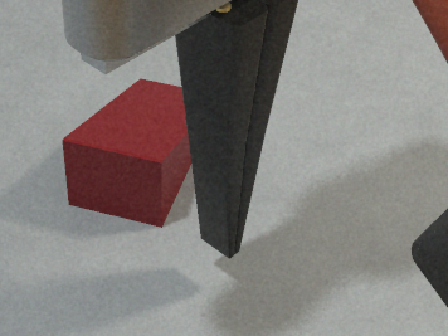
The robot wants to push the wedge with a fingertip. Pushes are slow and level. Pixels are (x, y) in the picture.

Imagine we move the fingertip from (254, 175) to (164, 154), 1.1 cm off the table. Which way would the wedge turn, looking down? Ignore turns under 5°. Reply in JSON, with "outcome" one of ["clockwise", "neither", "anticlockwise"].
{"outcome": "neither"}
